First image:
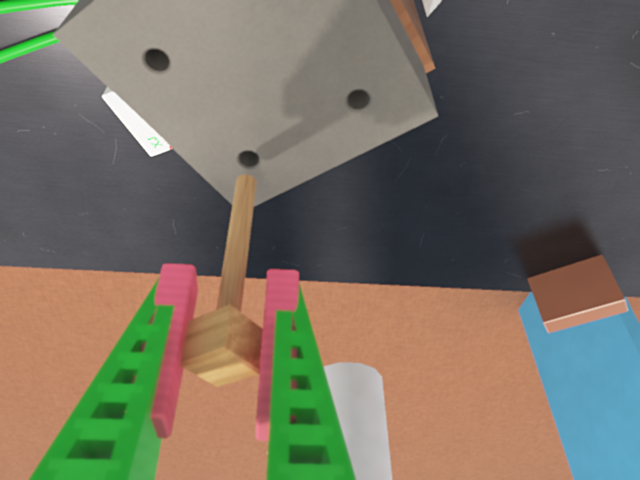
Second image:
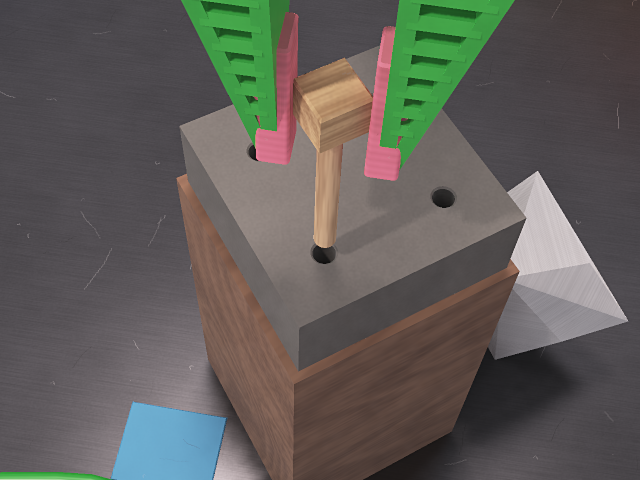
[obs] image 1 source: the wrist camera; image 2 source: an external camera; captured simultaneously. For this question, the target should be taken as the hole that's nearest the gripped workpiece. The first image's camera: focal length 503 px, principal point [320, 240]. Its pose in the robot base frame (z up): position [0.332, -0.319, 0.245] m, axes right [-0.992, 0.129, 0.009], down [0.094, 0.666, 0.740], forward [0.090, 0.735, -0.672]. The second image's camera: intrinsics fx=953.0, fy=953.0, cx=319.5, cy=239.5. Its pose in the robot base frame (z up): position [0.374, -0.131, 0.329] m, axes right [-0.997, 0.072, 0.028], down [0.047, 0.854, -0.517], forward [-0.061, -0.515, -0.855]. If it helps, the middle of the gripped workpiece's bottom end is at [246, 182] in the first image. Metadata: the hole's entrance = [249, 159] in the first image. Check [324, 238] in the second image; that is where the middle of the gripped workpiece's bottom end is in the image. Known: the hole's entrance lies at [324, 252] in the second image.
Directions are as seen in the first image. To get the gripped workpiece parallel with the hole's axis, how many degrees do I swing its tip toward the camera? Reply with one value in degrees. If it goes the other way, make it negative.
-1
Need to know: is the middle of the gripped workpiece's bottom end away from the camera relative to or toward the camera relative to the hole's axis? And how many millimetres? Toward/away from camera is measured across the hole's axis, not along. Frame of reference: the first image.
away, 0.8 mm
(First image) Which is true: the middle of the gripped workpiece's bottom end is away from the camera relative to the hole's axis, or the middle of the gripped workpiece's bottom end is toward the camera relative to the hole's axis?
away
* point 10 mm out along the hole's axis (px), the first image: [245, 185]
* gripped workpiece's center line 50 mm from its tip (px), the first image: [221, 364]
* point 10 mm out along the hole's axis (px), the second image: [325, 229]
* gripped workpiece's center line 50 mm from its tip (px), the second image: [332, 92]
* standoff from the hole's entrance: 7.7 mm
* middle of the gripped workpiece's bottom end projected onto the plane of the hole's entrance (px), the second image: [323, 255]
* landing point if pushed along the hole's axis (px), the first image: [249, 162]
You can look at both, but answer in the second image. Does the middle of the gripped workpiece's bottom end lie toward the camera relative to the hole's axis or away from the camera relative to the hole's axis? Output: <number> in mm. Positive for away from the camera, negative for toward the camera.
-0.8
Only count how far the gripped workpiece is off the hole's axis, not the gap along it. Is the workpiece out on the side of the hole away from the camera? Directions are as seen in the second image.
No
